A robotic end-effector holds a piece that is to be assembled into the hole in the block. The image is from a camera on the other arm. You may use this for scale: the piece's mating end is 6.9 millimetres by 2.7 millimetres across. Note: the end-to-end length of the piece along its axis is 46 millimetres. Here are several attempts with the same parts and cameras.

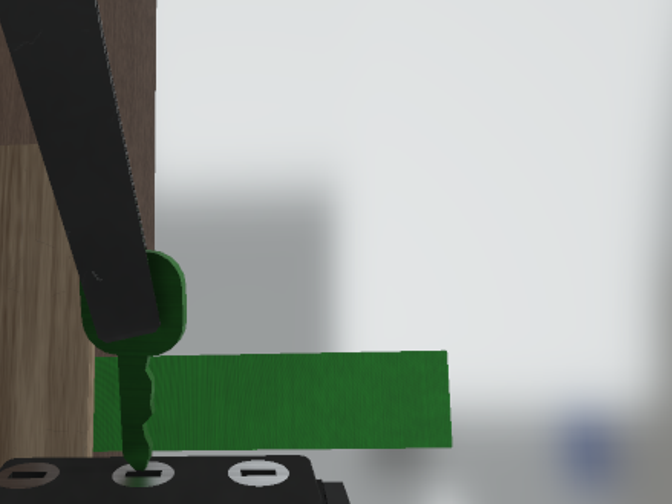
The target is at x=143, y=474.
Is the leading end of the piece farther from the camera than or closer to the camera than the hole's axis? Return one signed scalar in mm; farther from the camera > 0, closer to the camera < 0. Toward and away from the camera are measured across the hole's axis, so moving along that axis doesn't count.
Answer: 2.9
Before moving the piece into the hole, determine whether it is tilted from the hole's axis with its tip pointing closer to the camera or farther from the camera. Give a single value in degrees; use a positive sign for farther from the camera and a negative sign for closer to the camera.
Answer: 0
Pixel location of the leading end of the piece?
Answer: x=141, y=468
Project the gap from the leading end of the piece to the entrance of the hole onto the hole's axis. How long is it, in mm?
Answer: 0.1 mm

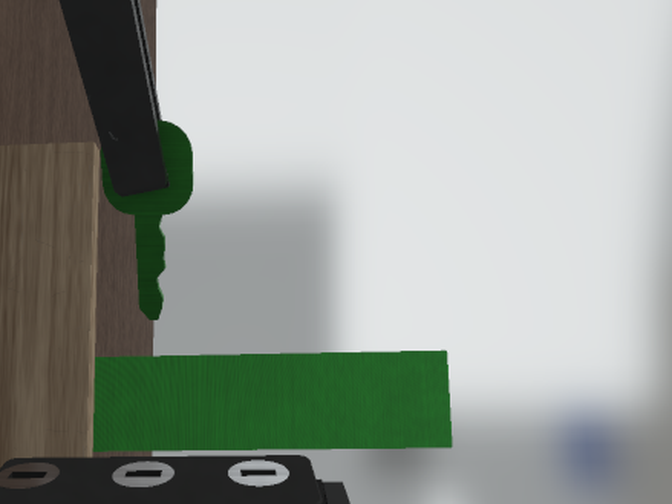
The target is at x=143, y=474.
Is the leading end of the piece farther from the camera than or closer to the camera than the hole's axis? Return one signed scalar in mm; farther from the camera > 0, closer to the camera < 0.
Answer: 32.1
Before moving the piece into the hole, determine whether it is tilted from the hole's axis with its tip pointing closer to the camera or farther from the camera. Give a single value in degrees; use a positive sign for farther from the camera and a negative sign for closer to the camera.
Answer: 3
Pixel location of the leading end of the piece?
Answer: x=154, y=318
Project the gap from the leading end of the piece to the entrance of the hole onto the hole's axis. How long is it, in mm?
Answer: 27.0 mm

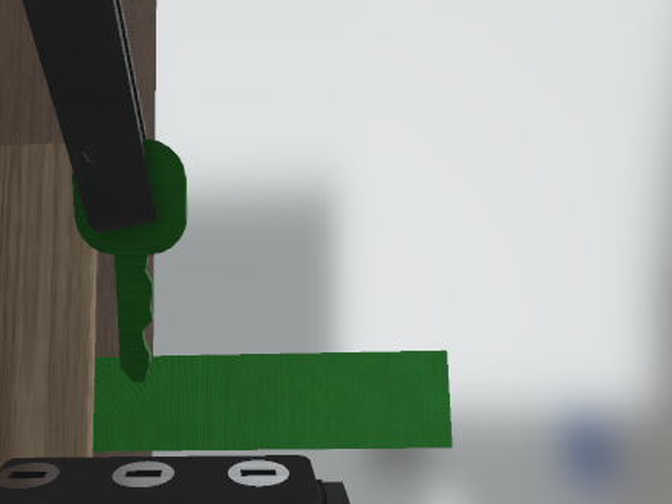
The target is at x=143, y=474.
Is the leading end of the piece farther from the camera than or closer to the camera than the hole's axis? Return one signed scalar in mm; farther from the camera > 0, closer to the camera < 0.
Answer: 0.0
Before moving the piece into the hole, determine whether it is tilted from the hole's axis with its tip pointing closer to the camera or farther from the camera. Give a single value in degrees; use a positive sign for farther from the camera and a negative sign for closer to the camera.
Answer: 0
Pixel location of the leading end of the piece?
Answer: x=139, y=380
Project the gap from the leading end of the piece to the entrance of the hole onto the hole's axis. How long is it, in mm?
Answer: 20.5 mm

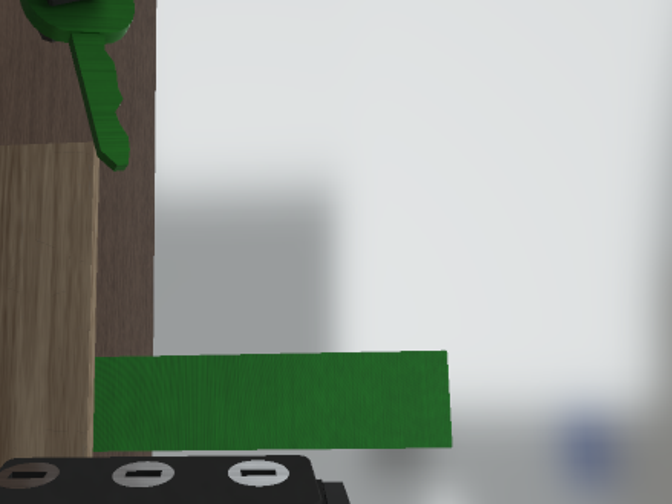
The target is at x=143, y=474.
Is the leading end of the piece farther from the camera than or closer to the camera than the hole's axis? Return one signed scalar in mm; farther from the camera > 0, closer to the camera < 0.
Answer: 0.3
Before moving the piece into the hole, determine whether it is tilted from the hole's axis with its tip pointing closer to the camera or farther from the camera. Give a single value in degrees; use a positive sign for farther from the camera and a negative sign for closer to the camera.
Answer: -19
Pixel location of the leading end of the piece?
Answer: x=120, y=168
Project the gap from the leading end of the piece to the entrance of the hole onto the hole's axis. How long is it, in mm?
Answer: 61.6 mm

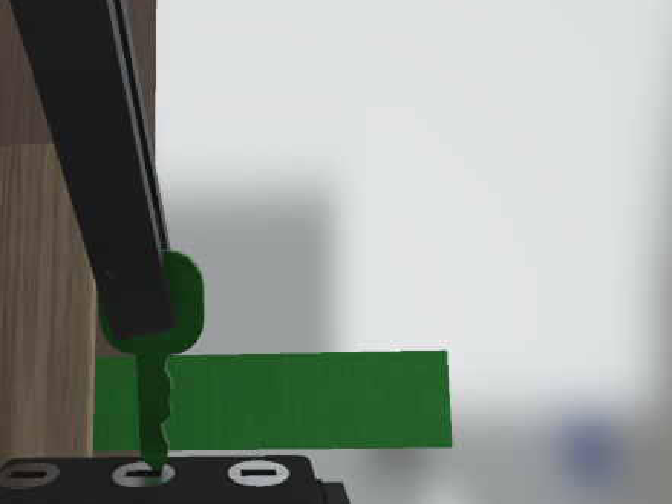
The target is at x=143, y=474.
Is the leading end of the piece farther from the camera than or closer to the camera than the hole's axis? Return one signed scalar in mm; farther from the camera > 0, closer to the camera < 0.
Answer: 2.6
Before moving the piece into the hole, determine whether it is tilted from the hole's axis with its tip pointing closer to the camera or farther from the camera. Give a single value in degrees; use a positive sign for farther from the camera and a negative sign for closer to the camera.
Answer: 0
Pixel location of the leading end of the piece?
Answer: x=158, y=467
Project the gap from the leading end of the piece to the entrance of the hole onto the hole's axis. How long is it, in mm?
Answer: 0.2 mm

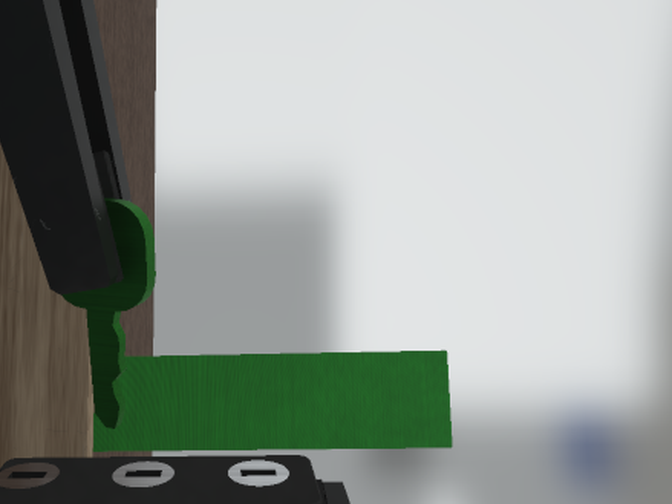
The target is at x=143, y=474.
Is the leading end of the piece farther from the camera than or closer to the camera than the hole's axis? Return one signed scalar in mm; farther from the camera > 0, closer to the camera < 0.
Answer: 3.2
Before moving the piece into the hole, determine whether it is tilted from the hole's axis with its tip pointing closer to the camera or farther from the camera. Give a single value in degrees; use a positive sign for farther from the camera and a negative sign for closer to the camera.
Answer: 5
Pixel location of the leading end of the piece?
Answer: x=113, y=425
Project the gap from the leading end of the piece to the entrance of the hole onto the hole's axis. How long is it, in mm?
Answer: 10.1 mm

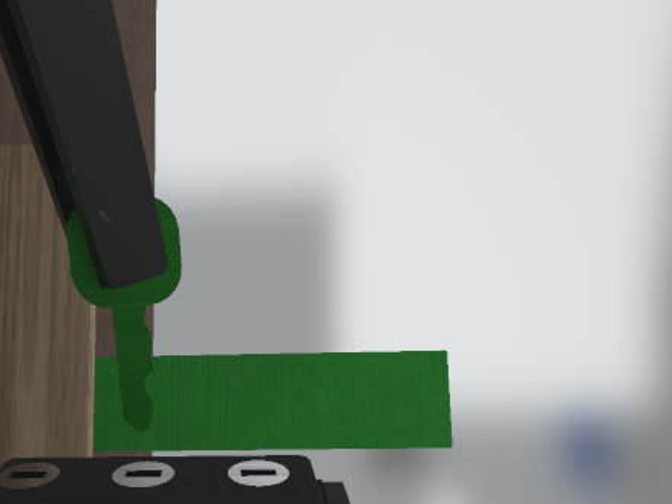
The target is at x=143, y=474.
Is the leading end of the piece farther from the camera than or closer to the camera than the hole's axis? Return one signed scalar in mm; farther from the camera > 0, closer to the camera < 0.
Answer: -1.7
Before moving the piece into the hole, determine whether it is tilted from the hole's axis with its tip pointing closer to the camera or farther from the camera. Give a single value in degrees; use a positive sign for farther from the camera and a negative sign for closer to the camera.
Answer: -2
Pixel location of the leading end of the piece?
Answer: x=141, y=429
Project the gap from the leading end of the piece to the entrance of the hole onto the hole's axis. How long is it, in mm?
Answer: 10.7 mm

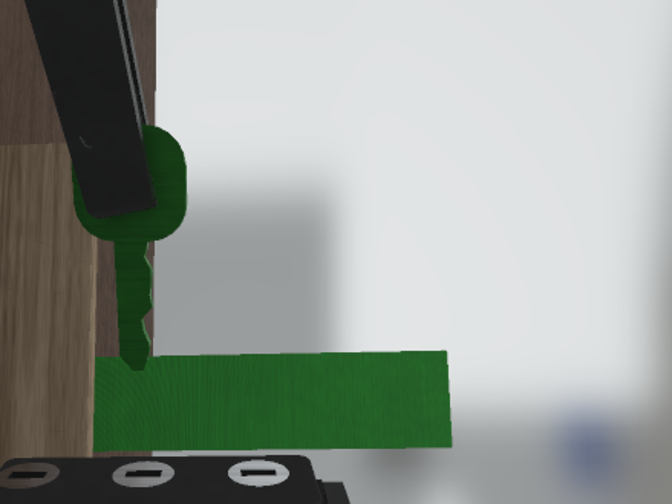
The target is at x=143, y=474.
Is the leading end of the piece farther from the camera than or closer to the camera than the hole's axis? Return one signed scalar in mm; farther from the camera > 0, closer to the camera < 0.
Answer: 0.0
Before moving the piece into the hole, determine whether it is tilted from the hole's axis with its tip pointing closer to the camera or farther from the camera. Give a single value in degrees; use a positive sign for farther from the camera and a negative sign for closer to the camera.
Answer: 0
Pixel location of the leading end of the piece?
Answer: x=138, y=368
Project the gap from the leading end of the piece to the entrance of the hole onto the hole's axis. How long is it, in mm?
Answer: 23.0 mm
